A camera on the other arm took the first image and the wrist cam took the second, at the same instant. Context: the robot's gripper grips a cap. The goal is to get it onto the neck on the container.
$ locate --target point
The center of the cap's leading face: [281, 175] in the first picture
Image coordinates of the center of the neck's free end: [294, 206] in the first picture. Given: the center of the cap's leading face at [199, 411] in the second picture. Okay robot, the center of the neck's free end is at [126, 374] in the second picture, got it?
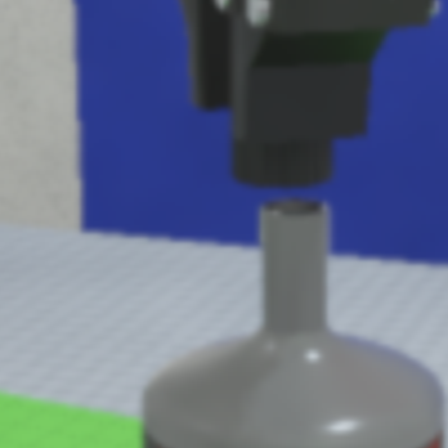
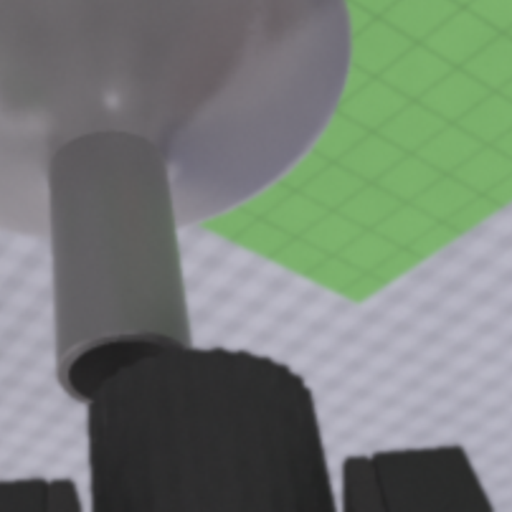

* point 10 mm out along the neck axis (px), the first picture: [294, 144]
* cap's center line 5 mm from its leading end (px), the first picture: [281, 145]
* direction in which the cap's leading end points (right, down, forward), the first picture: [-0.03, 0.95, 0.31]
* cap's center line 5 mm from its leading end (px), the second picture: [208, 480]
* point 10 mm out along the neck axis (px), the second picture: [138, 507]
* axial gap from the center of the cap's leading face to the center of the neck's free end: 3.8 mm
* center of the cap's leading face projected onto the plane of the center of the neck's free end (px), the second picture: [192, 364]
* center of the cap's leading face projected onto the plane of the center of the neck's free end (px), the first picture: [281, 198]
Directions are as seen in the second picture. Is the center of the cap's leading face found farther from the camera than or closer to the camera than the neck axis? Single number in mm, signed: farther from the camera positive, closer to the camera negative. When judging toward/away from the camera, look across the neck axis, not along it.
-0.6
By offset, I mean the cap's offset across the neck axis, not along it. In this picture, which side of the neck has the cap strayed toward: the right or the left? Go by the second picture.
It has strayed toward the right.
